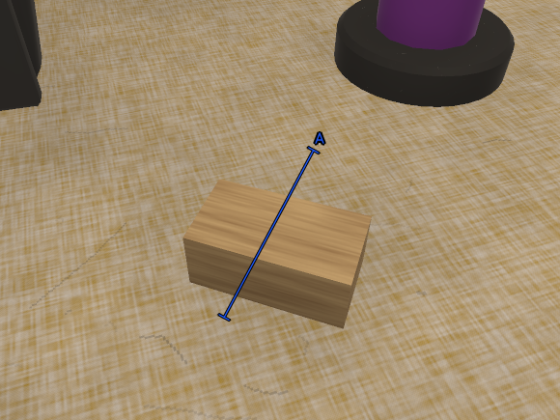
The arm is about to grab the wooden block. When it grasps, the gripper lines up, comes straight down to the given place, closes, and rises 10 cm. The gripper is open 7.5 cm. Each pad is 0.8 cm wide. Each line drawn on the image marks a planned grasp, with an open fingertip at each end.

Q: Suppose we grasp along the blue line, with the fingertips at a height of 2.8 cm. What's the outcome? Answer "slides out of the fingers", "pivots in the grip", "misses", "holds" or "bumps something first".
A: misses
